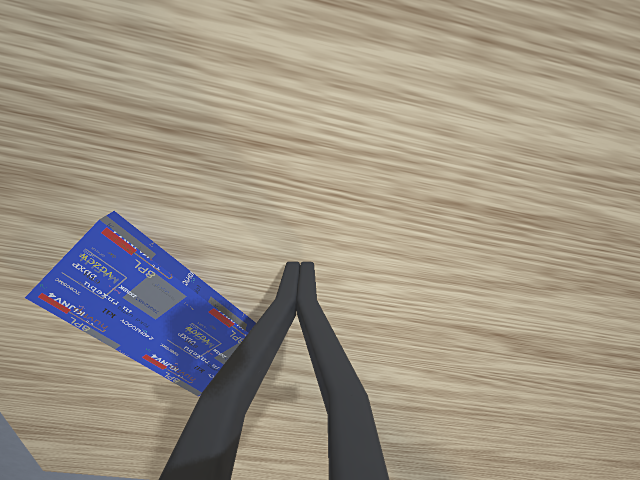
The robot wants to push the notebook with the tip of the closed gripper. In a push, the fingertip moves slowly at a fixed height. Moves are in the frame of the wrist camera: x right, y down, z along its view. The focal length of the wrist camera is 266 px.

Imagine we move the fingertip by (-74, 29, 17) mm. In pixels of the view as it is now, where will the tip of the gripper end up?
(185, 313)

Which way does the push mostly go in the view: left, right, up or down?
left

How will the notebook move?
It slides along with almost no turn.

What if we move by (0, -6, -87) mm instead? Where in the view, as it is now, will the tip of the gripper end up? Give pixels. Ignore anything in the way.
(275, 289)
